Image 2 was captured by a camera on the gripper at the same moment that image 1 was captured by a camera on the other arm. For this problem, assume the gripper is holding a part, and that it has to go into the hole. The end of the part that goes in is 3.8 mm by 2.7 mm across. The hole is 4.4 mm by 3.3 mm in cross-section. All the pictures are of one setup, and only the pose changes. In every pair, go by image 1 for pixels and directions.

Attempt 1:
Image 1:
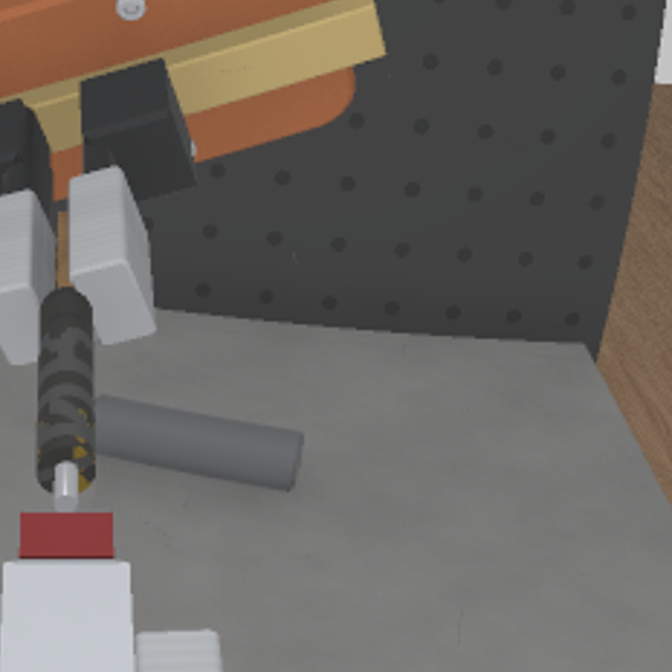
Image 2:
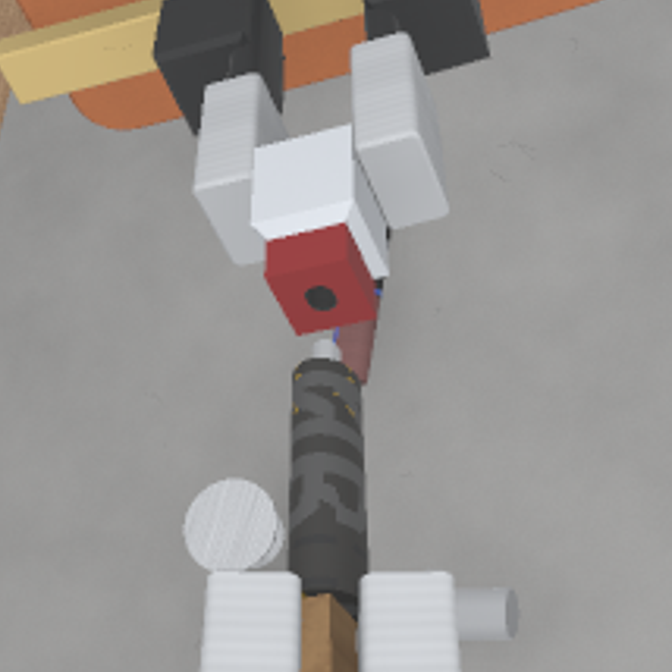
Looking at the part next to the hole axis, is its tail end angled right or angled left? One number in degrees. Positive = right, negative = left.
0

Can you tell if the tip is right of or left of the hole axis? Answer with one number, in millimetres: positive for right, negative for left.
-0.1

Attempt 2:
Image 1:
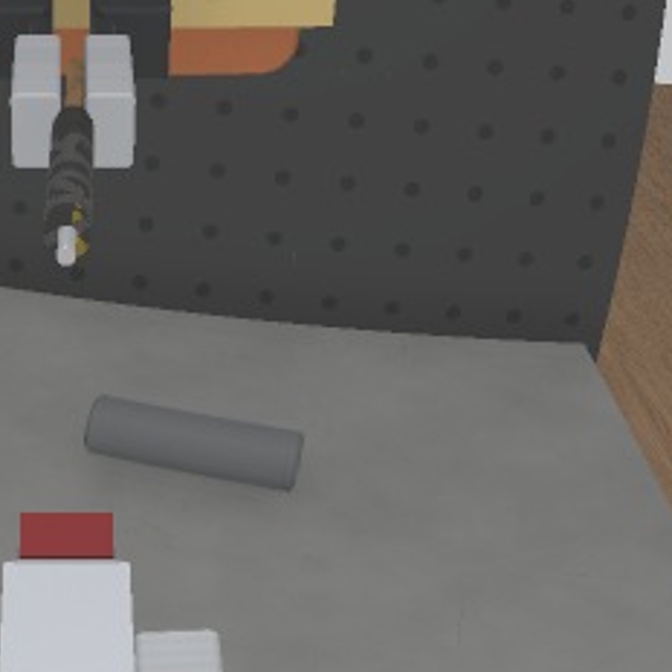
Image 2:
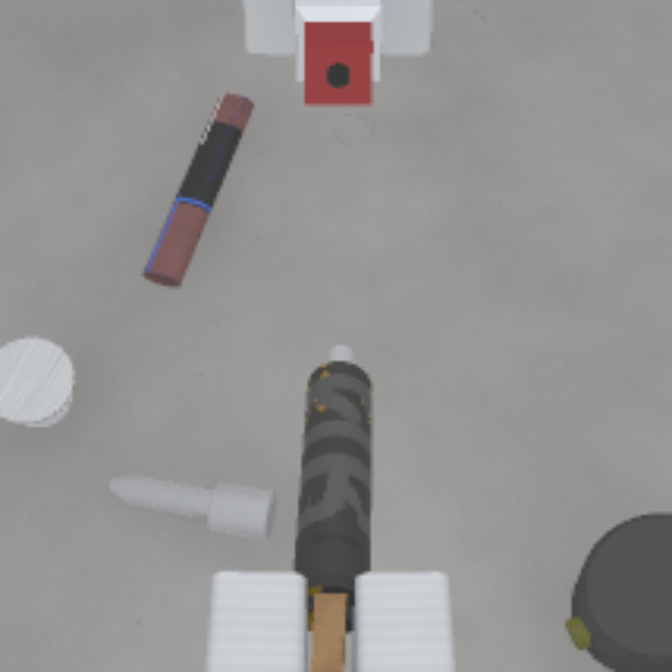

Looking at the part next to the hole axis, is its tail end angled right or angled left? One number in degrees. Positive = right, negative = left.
2

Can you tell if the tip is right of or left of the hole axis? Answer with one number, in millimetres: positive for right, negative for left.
-0.1
